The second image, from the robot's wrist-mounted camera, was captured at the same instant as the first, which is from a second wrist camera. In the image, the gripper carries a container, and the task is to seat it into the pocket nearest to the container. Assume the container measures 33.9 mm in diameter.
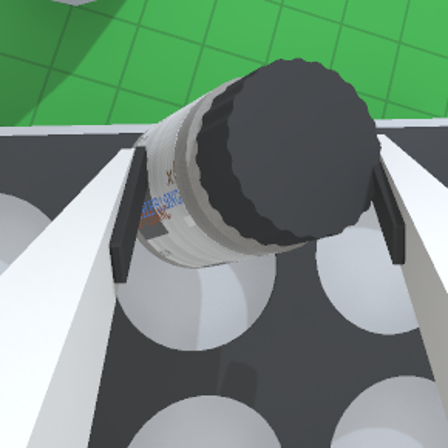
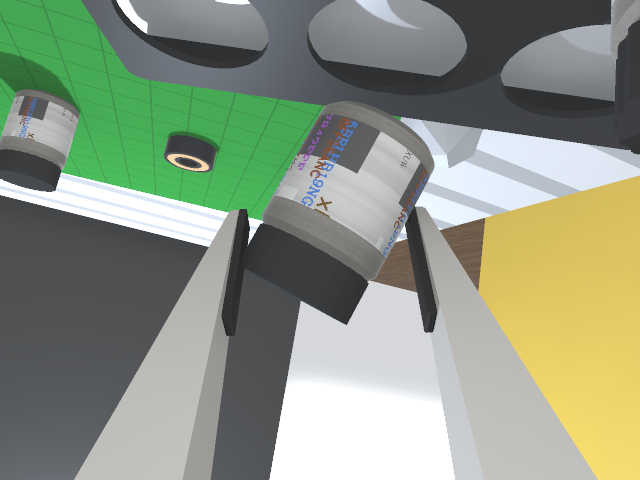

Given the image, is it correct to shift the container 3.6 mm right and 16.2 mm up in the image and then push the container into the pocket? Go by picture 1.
No. That move goes the wrong way. Tilt the container's tail end 19° left and 6° down in the image, pivoting on its leading end. Move the container 3.6 mm right and 16.2 mm down in the image. Then slide it straight in.
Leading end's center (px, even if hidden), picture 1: (190,192)
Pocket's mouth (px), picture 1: (197,265)
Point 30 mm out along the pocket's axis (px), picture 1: (212,267)
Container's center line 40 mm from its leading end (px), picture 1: (282,156)
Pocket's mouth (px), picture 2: (384,50)
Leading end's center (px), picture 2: (380,135)
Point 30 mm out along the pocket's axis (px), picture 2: (367,162)
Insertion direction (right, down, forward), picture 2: [0.16, -0.96, 0.24]
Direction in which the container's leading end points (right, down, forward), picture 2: [0.48, -0.87, 0.13]
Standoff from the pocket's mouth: 14.7 mm
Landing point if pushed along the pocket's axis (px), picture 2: (387,87)
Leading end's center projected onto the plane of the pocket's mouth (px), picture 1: (184,196)

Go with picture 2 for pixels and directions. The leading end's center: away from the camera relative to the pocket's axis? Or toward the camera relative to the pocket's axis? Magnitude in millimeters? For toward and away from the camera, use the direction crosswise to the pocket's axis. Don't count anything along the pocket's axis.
Away, 16.5 mm

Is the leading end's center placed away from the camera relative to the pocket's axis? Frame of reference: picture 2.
Yes
